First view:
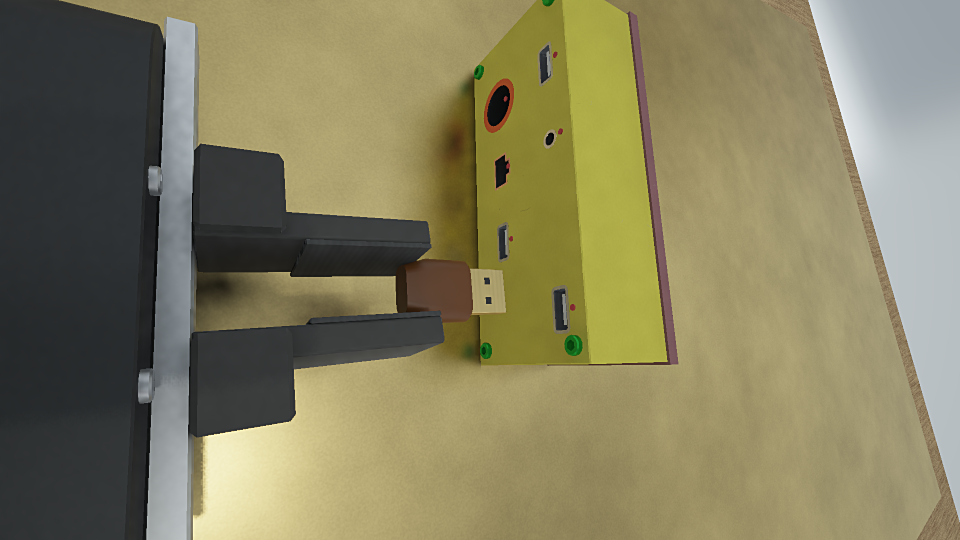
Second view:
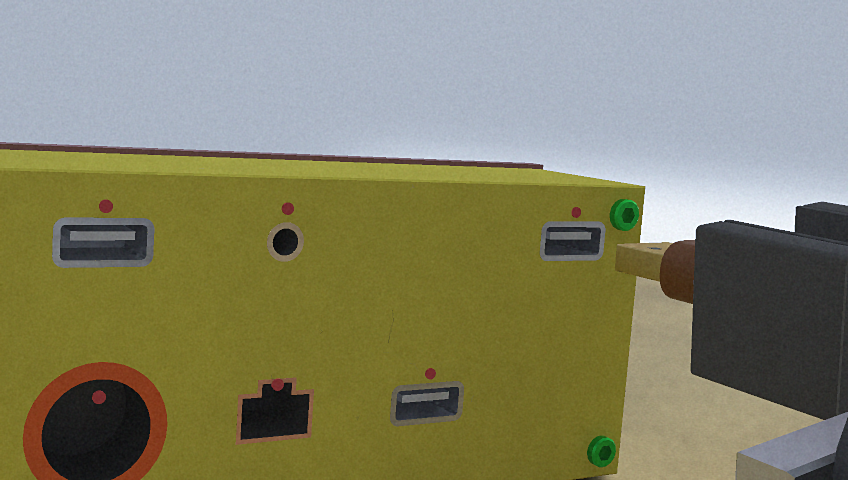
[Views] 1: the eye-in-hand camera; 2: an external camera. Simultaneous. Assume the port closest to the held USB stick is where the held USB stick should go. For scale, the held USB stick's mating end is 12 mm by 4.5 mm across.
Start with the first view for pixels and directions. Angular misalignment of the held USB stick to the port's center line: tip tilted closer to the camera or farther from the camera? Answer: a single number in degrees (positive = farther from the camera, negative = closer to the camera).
1
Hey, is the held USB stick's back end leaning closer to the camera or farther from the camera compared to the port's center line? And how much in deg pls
Closer, 1°
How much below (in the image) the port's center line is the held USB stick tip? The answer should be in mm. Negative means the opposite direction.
-4
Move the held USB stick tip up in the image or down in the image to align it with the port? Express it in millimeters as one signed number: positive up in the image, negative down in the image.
-4
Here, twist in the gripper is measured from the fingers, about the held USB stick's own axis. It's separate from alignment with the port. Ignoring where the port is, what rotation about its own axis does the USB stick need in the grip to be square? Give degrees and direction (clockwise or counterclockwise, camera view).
6° counterclockwise
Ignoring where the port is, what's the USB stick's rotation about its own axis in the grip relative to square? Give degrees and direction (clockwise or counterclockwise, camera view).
6° clockwise
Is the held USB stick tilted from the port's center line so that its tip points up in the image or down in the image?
Up
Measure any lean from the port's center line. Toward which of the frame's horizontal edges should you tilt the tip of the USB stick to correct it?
Toward the bottom edge
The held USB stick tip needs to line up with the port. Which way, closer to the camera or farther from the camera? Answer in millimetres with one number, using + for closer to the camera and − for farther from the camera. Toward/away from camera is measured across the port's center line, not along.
0
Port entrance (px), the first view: [560, 309]
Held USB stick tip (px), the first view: [500, 292]
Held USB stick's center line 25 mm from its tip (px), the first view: [418, 290]
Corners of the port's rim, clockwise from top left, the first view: [553, 290], [565, 287], [568, 329], [556, 330]
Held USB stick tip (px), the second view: [641, 256]
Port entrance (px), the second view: [572, 241]
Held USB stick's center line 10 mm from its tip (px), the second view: [685, 265]
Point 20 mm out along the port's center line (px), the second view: [643, 258]
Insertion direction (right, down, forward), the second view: [-0.50, -0.15, 0.85]
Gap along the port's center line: 23 mm
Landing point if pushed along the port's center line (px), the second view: [557, 235]
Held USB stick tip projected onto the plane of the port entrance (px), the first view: [562, 297]
